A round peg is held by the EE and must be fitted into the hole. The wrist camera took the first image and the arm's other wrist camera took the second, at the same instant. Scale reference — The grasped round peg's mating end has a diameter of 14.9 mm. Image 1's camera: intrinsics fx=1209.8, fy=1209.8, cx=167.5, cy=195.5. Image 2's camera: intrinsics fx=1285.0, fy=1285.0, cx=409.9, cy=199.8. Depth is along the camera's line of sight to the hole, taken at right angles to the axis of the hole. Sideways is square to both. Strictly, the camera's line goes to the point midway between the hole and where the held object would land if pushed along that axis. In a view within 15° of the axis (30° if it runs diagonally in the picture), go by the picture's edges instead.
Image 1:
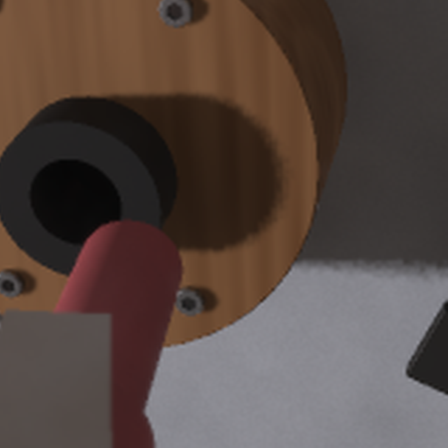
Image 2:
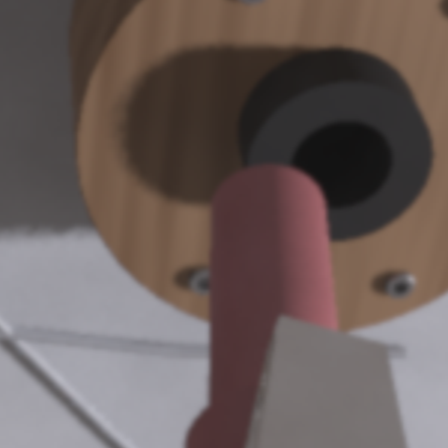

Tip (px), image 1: (131, 267)
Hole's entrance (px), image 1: (75, 202)
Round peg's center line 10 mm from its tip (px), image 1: (118, 301)
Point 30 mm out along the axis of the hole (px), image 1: (4, 303)
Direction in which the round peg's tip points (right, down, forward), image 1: [0.14, -0.41, 0.90]
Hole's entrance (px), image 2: (341, 165)
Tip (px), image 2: (267, 211)
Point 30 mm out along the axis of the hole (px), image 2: (388, 294)
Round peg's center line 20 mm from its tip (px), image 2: (272, 312)
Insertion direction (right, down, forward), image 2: [-0.24, -0.56, 0.79]
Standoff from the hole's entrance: 15.0 mm
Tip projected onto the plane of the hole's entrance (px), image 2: (251, 150)
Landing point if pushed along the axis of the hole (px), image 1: (158, 218)

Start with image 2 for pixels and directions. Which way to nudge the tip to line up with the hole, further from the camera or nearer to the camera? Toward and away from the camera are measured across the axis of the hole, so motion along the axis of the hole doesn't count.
Further

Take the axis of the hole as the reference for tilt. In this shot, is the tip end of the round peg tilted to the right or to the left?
It's tilted to the right.

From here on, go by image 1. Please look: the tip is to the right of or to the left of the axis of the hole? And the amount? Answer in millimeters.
Right, 12.2 mm
